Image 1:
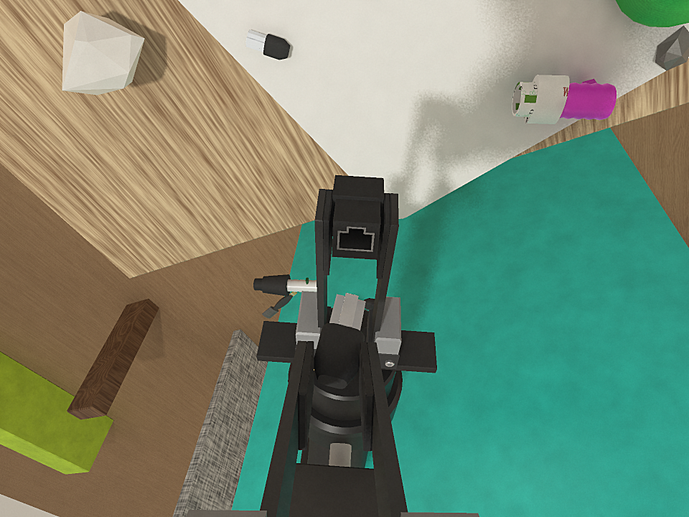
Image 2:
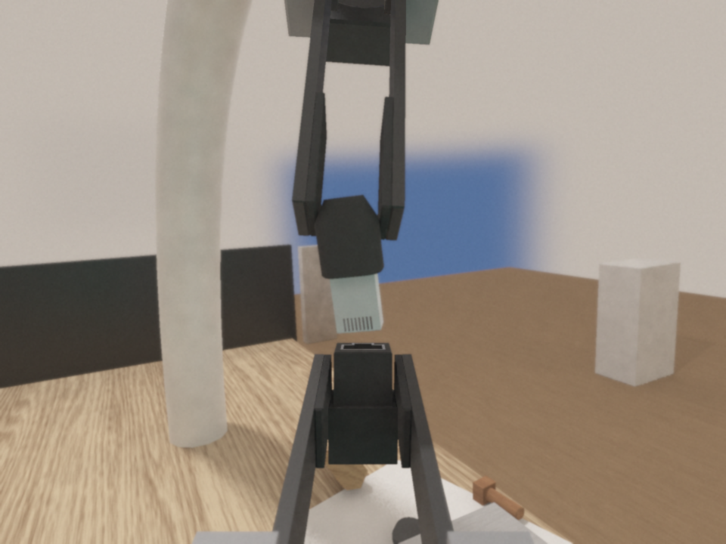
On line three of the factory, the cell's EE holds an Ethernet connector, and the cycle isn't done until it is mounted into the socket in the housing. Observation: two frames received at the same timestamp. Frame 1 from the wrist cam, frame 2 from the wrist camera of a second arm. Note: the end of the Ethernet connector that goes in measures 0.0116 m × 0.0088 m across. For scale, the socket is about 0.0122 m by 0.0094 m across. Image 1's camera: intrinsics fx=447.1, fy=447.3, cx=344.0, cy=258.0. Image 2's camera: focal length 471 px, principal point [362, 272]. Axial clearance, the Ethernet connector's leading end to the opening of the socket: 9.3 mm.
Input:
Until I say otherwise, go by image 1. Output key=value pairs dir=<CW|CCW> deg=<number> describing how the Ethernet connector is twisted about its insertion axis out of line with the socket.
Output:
dir=CW deg=8
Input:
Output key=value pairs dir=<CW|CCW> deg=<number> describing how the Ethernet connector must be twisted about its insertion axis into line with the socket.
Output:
dir=CCW deg=8
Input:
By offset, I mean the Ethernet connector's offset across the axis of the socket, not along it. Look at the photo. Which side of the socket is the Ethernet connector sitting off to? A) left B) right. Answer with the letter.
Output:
A
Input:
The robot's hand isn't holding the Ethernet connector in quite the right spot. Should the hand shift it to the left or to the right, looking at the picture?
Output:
It should shift it to the right.
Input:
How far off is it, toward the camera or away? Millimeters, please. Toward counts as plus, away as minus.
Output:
-22.7 mm
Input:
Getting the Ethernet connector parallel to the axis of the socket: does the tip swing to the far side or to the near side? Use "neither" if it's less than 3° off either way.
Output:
Far side
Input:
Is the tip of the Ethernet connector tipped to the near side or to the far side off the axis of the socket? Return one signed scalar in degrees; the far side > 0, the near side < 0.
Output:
-9
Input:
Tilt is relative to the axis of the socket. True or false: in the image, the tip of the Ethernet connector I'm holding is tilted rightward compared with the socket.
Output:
True
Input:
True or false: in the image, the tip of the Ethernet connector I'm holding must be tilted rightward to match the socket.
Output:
False
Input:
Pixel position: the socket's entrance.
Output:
[355, 241]
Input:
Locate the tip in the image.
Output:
[349, 302]
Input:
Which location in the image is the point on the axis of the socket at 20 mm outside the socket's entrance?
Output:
[353, 275]
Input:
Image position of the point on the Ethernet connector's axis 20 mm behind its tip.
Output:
[340, 345]
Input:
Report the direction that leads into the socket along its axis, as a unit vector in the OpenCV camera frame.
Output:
[0.05, -0.62, 0.79]
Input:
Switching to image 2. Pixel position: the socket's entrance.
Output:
[363, 347]
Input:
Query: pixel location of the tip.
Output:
[360, 328]
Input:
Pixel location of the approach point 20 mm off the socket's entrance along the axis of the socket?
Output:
[363, 283]
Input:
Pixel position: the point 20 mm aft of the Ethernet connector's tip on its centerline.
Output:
[351, 254]
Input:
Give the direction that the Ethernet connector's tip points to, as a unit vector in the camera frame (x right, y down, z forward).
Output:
[0.12, 0.98, 0.18]
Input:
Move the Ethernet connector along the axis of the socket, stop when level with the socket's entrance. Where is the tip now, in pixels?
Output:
[360, 363]
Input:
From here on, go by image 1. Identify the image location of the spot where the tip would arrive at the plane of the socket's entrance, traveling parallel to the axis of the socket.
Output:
[350, 286]
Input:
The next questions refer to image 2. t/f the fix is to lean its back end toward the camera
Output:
false
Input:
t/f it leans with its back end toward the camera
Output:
true
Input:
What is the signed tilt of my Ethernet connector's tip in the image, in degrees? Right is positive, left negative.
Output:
7°
